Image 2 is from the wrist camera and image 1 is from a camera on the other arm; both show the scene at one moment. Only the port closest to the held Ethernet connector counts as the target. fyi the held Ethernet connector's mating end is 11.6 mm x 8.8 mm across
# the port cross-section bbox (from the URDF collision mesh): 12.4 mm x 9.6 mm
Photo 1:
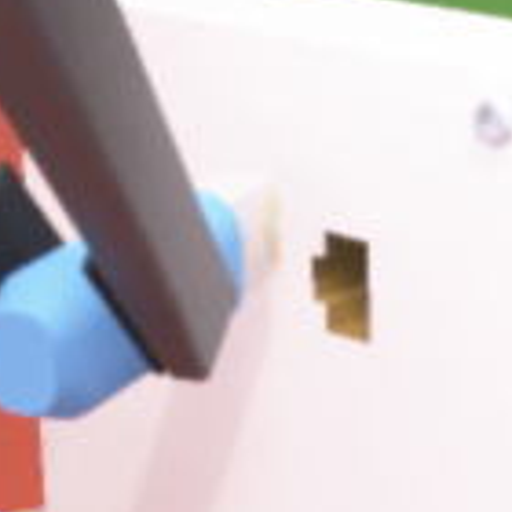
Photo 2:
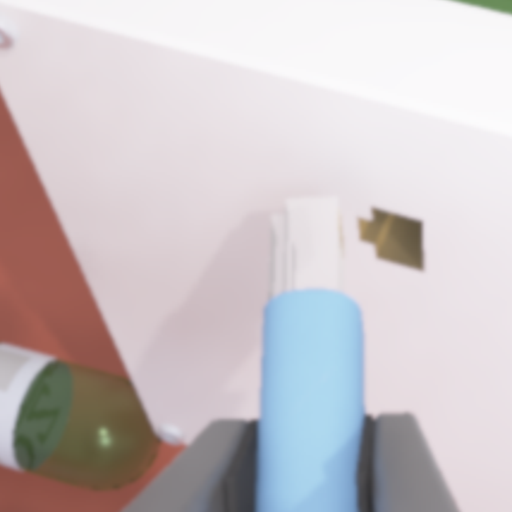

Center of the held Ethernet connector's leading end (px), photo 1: (254, 220)
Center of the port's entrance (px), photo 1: (347, 287)
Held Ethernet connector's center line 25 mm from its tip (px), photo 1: (155, 281)
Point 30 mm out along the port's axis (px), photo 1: (150, 349)
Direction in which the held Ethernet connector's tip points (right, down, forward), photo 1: [0.47, -0.37, 0.80]
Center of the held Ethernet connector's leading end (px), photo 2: (315, 223)
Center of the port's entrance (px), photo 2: (398, 240)
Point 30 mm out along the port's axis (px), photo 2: (315, 427)
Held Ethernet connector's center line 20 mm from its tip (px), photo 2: (314, 356)
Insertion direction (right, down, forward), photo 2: [0.34, -0.81, 0.48]
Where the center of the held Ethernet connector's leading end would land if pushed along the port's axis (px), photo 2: (332, 189)
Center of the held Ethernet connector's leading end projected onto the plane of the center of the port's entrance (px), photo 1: (291, 210)
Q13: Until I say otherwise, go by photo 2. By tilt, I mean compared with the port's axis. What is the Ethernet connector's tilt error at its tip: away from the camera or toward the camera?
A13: The tip is off by 7° away from the camera.
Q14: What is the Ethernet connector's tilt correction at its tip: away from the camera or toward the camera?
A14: The tip needs 7° toward the camera.
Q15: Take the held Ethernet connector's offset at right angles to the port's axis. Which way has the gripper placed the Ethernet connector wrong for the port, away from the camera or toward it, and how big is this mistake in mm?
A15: Toward the camera, 4.4 mm.
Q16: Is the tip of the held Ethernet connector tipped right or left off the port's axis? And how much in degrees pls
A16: 20° left
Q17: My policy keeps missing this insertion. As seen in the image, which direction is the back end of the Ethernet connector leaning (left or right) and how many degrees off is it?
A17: Right, 20 degrees
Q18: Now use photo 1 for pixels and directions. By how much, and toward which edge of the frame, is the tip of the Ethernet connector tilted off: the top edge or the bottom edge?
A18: 8° toward the top edge
